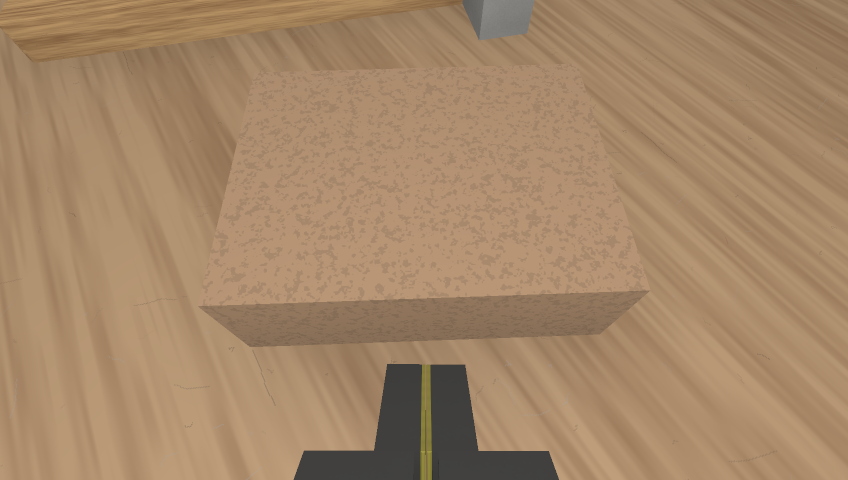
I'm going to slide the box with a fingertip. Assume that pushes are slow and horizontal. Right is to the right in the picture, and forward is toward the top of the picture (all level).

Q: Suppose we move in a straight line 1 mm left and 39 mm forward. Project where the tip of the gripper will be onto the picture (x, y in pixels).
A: (423, 250)

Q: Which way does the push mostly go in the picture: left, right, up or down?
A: up

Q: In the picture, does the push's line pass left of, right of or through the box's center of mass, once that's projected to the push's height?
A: Through it

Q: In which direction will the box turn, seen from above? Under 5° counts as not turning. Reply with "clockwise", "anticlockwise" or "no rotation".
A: no rotation
